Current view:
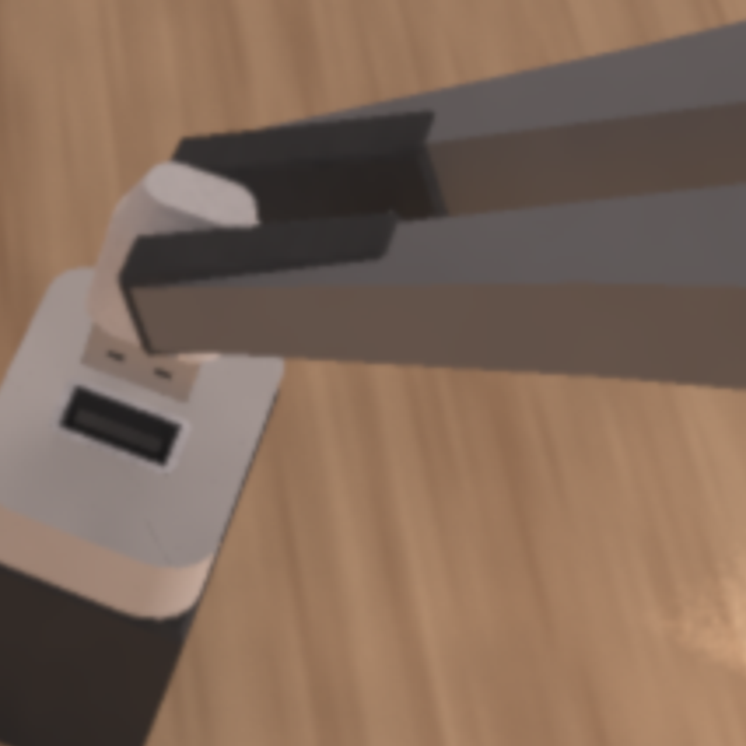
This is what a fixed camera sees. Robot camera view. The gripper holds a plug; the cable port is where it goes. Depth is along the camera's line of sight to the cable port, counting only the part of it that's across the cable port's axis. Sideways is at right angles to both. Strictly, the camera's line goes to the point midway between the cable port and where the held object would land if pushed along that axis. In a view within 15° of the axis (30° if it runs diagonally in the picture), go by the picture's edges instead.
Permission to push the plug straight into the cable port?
Yes. It's lined up and straight, so guide it straight in.

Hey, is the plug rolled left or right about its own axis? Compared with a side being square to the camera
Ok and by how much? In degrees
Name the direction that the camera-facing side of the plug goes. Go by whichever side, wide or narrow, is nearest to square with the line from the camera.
left, 3°
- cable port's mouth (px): [119, 425]
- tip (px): [141, 365]
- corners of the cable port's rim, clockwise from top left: [75, 384], [182, 424], [165, 468], [56, 426]
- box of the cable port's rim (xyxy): [56, 384, 182, 468]
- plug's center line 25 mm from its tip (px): [196, 201]
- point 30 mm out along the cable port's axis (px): [185, 234]

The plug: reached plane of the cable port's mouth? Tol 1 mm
no
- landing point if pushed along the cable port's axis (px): [120, 424]
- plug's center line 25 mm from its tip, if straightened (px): [197, 201]
